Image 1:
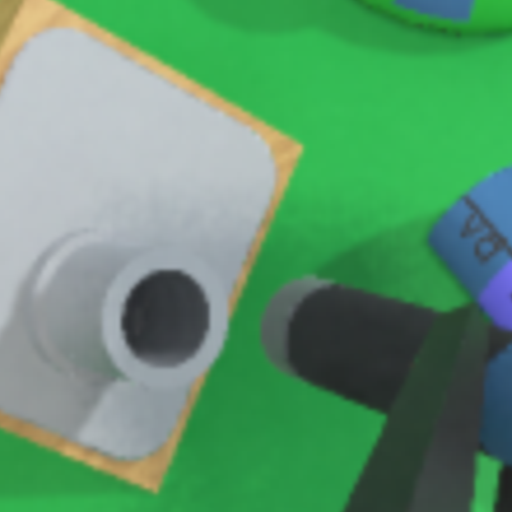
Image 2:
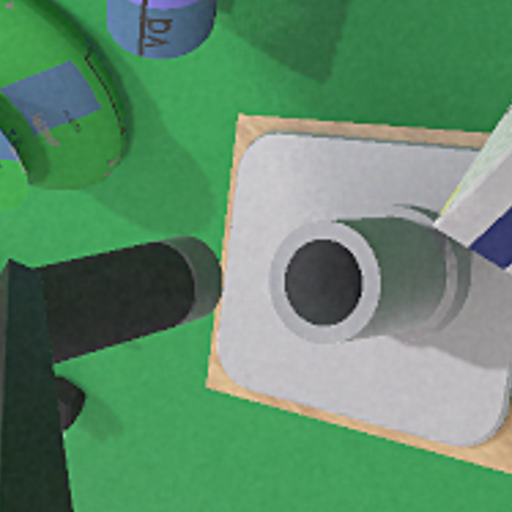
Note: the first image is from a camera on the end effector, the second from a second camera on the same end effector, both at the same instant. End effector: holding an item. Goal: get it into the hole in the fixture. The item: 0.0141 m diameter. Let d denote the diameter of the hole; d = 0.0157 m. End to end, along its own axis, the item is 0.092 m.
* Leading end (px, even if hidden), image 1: (303, 327)
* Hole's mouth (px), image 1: (166, 318)
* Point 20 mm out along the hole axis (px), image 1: (228, 331)
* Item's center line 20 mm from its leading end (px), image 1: (372, 350)
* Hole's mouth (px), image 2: (322, 282)
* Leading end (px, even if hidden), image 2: (189, 277)
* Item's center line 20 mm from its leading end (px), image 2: (115, 296)
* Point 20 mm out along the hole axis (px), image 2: (256, 290)
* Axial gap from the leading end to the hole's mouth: 34.5 mm
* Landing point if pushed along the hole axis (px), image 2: (307, 266)
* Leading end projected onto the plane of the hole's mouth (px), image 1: (187, 305)

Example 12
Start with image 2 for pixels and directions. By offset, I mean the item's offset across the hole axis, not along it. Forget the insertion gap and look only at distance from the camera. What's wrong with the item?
Too far from the camera.

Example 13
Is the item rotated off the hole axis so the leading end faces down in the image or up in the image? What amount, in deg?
5° up

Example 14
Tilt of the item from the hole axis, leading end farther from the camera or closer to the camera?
Farther

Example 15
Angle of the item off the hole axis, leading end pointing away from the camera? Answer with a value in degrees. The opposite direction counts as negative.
4

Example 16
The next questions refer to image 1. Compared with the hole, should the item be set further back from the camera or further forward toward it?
Further forward

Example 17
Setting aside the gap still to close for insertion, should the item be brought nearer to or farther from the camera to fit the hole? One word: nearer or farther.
nearer

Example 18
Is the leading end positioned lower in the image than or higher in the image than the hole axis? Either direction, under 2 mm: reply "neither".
Higher
